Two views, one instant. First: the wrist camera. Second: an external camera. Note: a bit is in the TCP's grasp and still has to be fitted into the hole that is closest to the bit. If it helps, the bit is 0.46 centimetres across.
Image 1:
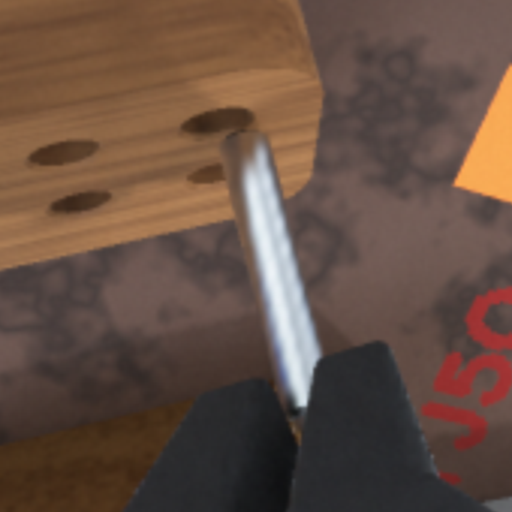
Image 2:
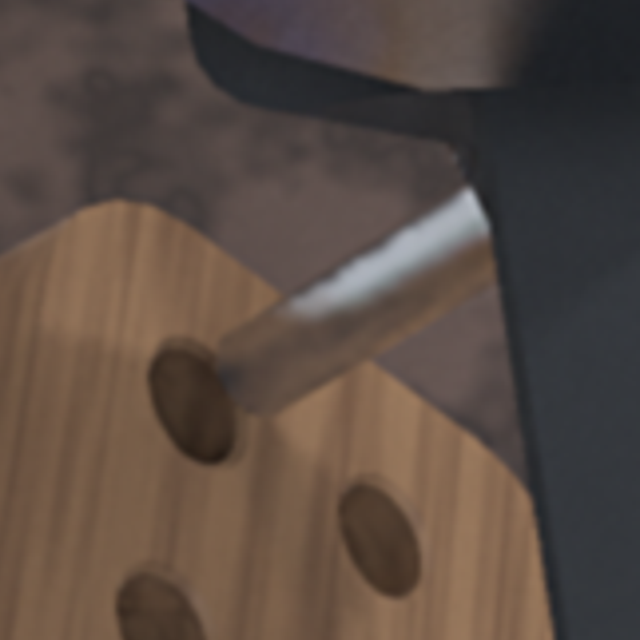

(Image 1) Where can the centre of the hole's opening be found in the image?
(216, 124)
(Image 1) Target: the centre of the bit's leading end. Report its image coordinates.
(242, 139)
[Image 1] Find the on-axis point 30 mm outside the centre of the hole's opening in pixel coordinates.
(300, 455)
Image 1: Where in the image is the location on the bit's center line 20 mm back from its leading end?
(294, 349)
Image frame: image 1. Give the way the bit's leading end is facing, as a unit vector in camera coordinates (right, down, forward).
[-0.24, -0.93, 0.28]
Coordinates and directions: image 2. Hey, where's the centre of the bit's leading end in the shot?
(245, 377)
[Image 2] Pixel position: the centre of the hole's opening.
(198, 403)
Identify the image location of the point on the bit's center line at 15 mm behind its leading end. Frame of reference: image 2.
(460, 247)
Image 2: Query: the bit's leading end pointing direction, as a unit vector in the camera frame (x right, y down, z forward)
[-0.67, 0.41, 0.61]
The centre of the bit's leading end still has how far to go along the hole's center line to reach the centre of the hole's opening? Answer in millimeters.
1 mm
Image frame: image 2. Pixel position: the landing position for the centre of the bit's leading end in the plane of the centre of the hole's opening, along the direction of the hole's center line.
(227, 386)
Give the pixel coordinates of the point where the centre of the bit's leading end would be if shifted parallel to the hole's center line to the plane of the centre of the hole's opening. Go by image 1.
(239, 126)
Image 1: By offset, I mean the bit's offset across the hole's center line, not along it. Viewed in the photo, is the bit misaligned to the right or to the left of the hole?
Right
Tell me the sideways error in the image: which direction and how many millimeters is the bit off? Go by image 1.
Right, 2 mm
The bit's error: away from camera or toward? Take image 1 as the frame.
Away from the camera.
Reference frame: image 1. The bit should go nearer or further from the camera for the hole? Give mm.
Nearer, 2 mm.
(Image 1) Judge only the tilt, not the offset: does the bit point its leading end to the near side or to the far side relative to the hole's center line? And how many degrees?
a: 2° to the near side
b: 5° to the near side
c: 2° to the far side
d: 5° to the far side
d
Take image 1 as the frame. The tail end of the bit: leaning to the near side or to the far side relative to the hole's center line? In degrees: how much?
near side, 5°
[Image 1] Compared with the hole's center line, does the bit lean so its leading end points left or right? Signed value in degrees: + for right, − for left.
+1
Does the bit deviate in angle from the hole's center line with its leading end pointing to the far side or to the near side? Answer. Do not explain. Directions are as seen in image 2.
far side
